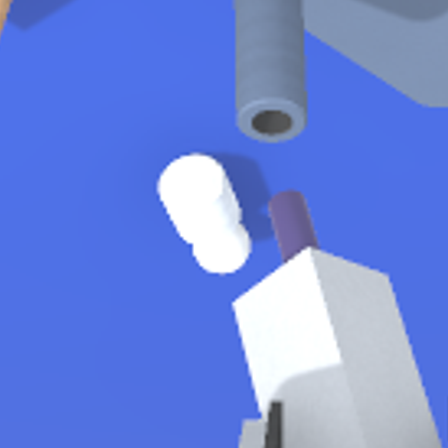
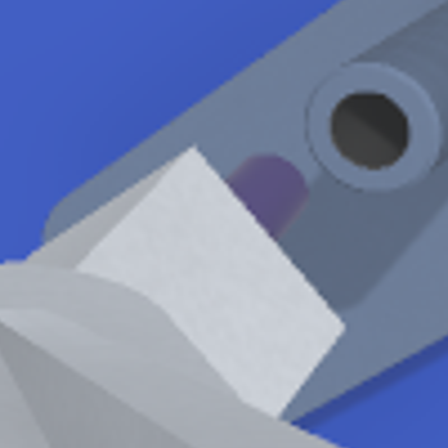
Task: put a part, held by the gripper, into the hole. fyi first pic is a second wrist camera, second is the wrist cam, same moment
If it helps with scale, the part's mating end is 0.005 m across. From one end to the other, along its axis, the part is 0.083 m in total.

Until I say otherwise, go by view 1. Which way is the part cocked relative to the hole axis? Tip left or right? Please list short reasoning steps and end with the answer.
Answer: Tip at [286, 201]
30 mm back along its center line: [342, 399]
If it were straight, that would be at [293, 406]
The difference has a component of 49.5 px right
At about 8.22 px/mm, that's 49.5 / 8.22 = 6.0 mm
Its tail end leans asin(6.0 / 30) = 12° that way, so its tip points left
Final answer: left
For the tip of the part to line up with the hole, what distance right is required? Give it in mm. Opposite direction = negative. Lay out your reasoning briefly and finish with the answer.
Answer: Tip at [286, 201], hole at [272, 122]
Gap along the axis ≈ 11.1 mm
Pushed straight in, it lands at [283, 132]
Its miss has a component of 11.1 px right
Scale that way ≈ 7.48 px/mm
Offset = 11.1 / 7.48 = 1.5 mm
Final answer: -1.5
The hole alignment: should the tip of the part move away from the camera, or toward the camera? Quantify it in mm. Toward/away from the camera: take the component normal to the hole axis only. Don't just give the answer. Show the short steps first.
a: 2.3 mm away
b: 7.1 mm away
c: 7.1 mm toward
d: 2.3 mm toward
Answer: View 1: tip at [286, 201], hole at [272, 122]
View 2: tip at [272, 186], hole at [369, 130]
Let g be the gap along the axis, d the offset away from view 1's camera, and s the offset to the right in view 1
s ≈ 1.5 mm
In view 1 it looks 10.2 mm out along the axis: 0.8 g + 0.6 d = 10.2
In view 2 it looks -0.6 mm across the axis (down is positive): -0.72 d + 0.69 s = -0.6
Solving: g = 11.0 mm, d = 2.3 mm
Final answer: d
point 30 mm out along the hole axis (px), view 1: [278, 318]
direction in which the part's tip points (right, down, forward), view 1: [-0.26, -0.87, 0.43]
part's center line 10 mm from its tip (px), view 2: [209, 258]
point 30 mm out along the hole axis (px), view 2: [185, 257]
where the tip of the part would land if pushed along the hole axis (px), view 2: [335, 143]
